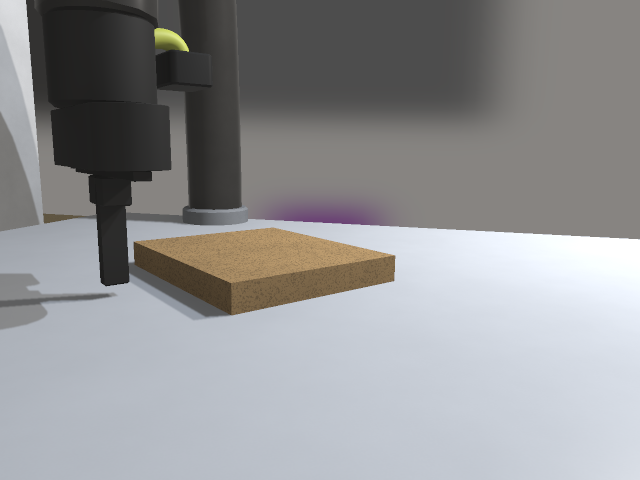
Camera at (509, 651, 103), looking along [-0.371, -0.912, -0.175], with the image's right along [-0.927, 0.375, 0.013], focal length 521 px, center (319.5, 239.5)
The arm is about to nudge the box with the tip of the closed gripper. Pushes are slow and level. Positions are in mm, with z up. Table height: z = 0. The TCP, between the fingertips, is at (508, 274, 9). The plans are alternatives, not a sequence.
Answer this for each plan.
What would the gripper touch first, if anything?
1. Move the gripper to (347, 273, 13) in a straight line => The box
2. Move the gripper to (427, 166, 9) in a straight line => The box
